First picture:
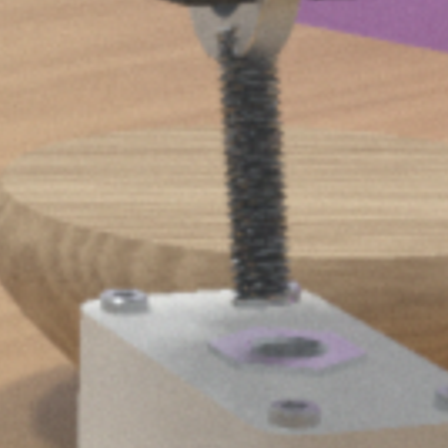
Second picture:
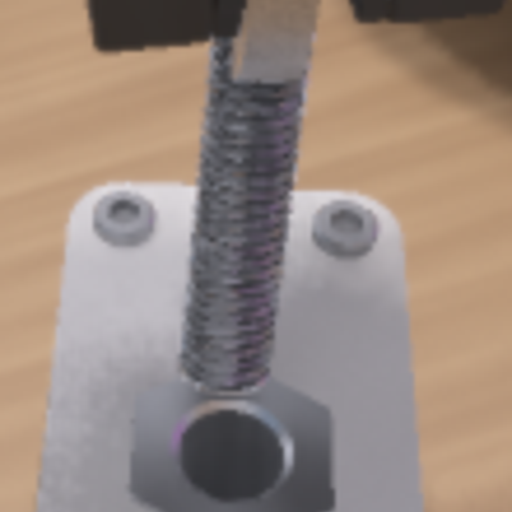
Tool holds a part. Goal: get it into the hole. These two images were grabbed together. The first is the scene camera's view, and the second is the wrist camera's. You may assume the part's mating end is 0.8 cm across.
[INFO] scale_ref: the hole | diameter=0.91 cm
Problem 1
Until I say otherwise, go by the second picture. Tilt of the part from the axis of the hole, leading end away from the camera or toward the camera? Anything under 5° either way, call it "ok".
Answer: Toward
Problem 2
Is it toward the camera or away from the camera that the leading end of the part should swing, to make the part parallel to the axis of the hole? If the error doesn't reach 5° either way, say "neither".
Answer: Away
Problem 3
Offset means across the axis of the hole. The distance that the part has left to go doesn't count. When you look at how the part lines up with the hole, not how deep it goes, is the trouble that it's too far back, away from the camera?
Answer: Yes
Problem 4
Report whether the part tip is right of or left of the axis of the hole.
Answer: Left
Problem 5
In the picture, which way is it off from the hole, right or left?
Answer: left
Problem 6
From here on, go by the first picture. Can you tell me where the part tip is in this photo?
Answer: (262, 305)
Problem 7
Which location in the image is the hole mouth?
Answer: (287, 347)
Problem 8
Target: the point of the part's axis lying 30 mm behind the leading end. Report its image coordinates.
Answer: (248, 59)
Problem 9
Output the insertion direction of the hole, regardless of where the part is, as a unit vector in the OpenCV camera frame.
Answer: [-0.05, 0.94, 0.34]
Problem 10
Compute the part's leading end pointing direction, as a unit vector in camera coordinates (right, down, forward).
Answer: [0.06, 1.00, 0.02]
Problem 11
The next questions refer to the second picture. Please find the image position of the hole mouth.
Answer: (231, 450)
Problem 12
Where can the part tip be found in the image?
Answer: (223, 371)
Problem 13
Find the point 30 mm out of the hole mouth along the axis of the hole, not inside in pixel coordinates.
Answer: (252, 232)
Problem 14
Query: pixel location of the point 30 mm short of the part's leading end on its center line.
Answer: (259, 59)
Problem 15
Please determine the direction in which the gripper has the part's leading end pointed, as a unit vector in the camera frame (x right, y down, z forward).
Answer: [0.01, 0.87, 0.49]
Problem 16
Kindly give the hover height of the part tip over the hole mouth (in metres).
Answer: 0.0039 m
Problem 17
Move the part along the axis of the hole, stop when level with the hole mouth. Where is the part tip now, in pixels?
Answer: (221, 395)
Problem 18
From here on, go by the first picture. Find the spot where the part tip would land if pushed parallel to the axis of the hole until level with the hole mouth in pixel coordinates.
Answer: (261, 336)
